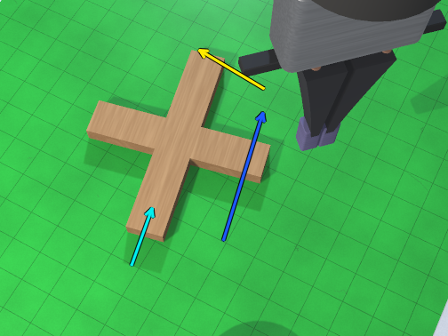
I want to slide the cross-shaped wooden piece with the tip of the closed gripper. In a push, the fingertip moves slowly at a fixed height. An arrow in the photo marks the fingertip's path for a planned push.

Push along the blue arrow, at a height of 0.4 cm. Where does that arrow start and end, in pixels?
From [223, 239] to [262, 113]

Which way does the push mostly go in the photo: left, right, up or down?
up

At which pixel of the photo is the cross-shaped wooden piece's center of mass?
[178, 141]

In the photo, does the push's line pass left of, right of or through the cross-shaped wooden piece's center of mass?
Right of it

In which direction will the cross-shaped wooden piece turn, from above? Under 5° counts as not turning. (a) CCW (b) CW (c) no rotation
a
